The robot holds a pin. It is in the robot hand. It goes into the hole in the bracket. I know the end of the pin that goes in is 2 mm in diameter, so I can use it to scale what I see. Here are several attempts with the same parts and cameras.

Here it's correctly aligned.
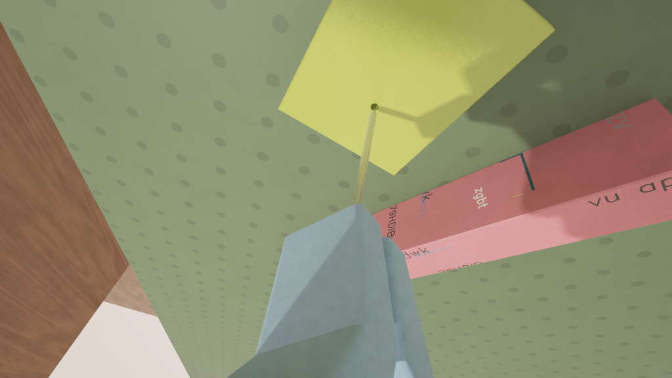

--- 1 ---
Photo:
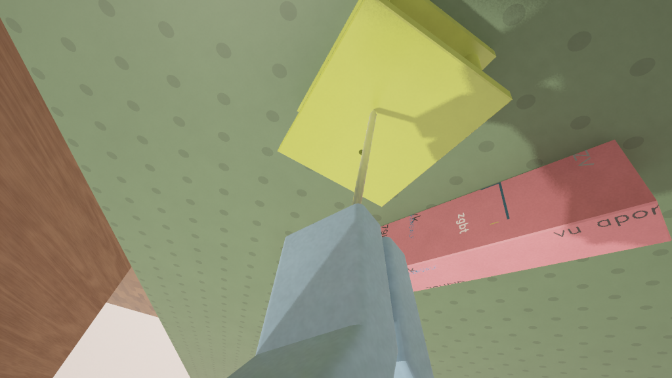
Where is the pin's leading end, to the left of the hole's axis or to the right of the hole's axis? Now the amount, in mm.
right, 1.1 mm
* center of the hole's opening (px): (362, 152)

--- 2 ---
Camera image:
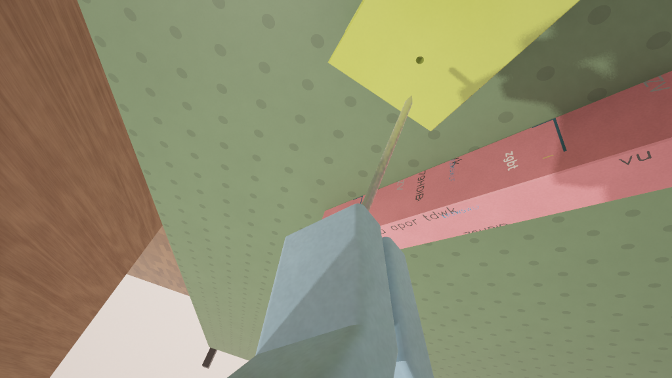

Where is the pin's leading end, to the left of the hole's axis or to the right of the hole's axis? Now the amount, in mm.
left, 0.7 mm
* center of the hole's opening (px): (419, 60)

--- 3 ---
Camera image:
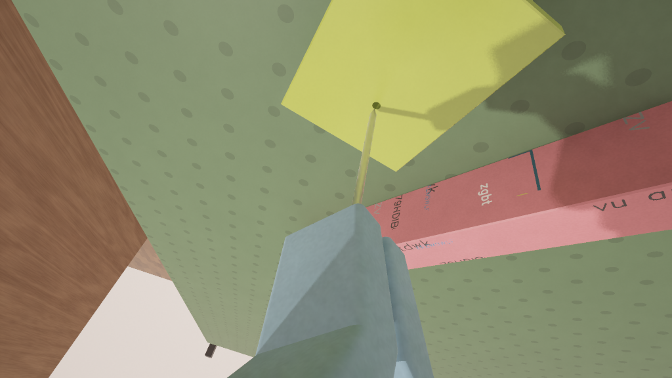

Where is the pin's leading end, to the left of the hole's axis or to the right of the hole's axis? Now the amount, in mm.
left, 0.4 mm
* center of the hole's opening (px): (376, 105)

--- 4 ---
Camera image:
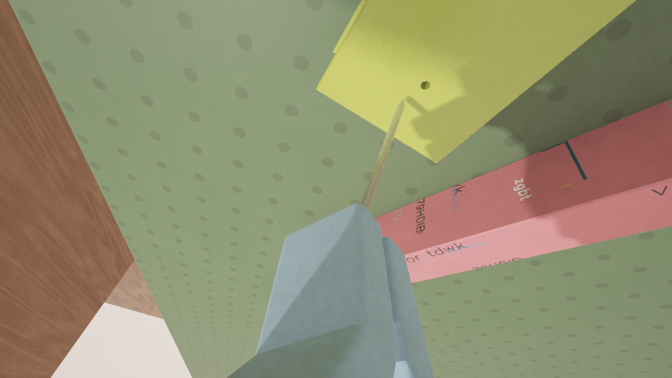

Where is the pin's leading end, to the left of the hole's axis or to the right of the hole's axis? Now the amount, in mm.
left, 5.9 mm
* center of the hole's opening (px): (425, 85)
